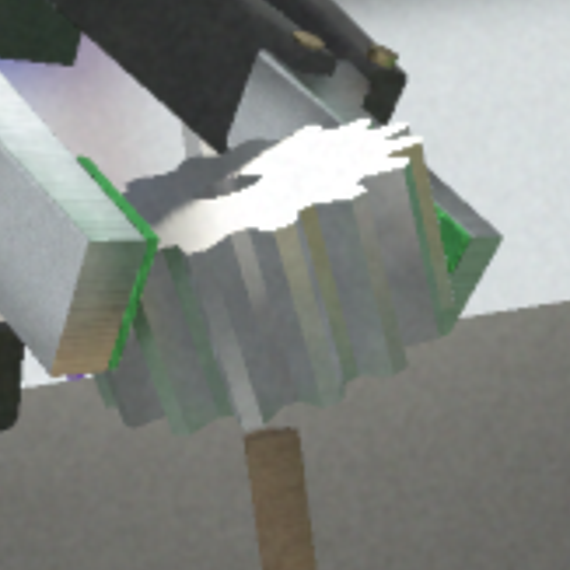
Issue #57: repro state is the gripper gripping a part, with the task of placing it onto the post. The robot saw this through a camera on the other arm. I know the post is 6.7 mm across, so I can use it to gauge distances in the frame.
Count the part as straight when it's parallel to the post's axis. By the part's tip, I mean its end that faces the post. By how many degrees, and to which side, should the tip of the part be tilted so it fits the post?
9° to the left
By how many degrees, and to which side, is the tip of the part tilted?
9° to the right
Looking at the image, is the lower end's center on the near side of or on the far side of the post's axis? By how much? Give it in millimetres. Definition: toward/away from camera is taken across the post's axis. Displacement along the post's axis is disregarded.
Hard to tell from this view: probably between 8 mm to the near side and 3 mm to the far side. A closer look or another angle would help.
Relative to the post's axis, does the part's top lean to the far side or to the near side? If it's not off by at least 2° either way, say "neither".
Near side
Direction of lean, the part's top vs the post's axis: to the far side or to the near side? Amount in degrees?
Near side, 16°
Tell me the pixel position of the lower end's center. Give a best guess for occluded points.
(275, 341)
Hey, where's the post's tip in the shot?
(271, 433)
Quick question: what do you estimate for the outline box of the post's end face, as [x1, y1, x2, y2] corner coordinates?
[243, 427, 298, 439]
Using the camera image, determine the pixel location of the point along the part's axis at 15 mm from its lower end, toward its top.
(238, 216)
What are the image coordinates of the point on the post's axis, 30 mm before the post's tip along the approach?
(236, 174)
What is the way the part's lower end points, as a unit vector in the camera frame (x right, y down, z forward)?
[0.26, 0.84, 0.48]
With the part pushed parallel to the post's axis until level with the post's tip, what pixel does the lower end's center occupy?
(287, 434)
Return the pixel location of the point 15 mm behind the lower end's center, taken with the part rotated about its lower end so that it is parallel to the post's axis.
(257, 208)
